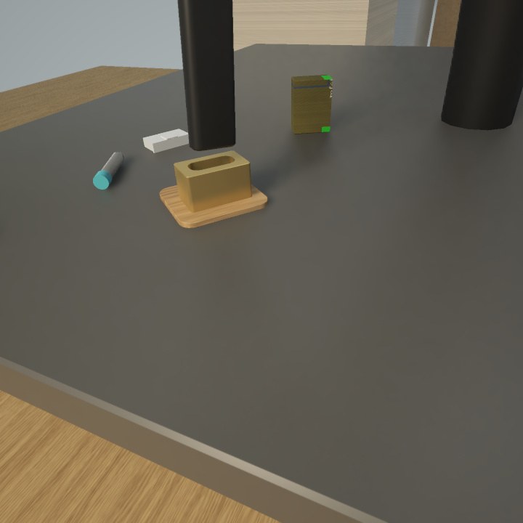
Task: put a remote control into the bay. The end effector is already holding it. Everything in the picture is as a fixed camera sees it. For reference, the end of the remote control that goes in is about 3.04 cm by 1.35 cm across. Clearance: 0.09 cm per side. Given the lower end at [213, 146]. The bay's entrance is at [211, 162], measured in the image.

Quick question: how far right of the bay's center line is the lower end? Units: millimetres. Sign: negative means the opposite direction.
2.2
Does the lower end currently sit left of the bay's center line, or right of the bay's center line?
Right
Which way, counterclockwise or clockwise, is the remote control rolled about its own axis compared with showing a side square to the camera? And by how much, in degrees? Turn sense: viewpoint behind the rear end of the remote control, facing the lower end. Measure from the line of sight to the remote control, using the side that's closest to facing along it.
Counterclockwise, 24°
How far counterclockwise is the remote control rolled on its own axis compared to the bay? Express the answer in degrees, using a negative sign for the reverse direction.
4
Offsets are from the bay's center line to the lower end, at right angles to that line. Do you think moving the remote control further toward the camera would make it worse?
Yes
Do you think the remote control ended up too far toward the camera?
Yes
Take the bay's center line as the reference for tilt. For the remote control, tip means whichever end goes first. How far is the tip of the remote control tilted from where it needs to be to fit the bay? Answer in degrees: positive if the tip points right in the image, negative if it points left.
-4°
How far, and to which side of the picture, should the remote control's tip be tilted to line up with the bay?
4° to the right
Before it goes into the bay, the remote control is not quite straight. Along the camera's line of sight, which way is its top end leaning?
Away from the camera
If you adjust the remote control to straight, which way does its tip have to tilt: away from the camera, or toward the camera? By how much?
Away from the camera, 5 degrees
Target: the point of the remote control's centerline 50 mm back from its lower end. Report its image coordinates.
[208, 60]
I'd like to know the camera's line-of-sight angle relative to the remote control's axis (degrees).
76°
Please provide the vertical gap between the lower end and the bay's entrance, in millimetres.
13.2 mm
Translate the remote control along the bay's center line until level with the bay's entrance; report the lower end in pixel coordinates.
[215, 166]
